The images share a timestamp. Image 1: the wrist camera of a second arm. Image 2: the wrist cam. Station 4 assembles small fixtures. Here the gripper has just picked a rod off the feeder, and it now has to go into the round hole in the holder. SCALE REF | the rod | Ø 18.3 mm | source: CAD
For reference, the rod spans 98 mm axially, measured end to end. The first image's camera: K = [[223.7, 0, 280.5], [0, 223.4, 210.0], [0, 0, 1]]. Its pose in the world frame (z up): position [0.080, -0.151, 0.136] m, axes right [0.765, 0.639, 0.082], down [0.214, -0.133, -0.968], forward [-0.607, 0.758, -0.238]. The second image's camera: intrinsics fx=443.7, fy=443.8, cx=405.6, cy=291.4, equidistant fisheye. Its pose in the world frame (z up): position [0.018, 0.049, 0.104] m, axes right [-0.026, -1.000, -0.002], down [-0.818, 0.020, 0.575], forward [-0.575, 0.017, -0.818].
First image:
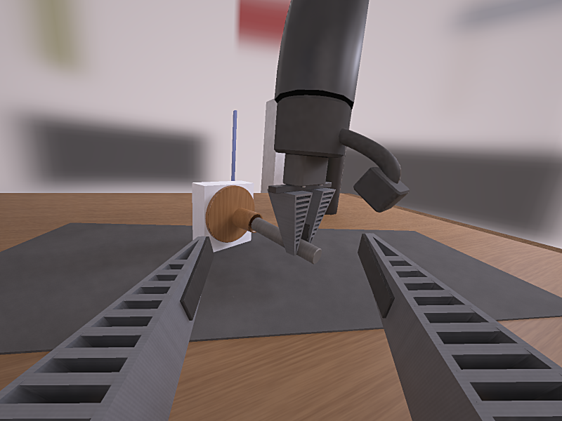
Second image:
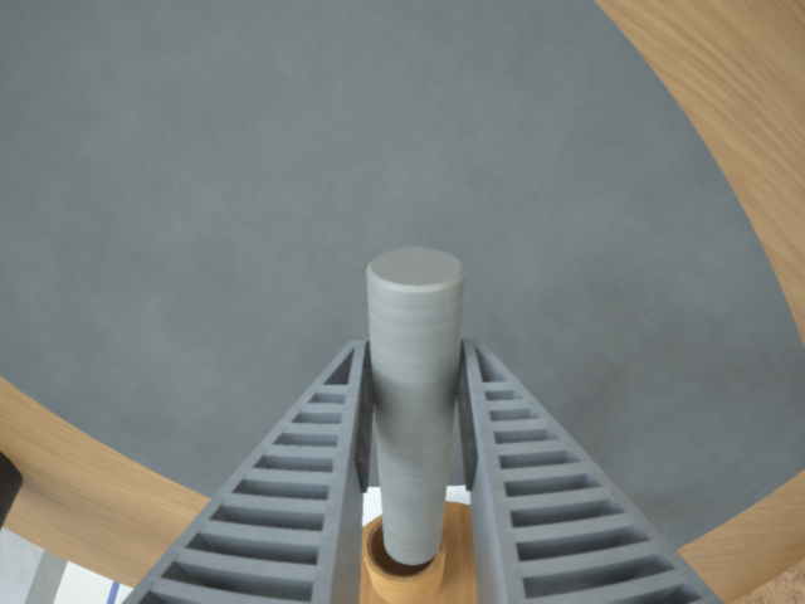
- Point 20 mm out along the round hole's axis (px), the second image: [402, 519]
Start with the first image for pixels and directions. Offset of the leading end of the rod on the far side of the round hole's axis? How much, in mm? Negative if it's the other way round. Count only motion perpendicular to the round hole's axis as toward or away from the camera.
-3
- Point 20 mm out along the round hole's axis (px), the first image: [266, 226]
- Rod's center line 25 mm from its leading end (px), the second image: [413, 500]
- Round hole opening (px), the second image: [404, 544]
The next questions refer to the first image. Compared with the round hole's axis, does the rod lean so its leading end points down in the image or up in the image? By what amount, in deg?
6.5 degrees up
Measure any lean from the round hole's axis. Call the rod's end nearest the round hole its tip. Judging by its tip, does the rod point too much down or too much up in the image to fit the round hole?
up
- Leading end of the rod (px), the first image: [256, 223]
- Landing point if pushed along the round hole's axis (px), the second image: [412, 545]
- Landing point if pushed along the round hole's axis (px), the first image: [254, 223]
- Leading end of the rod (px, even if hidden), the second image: [412, 541]
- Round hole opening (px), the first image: [255, 223]
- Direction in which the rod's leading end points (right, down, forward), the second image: [0.00, 0.88, 0.48]
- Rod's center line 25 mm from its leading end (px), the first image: [269, 230]
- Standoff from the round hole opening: 3 mm
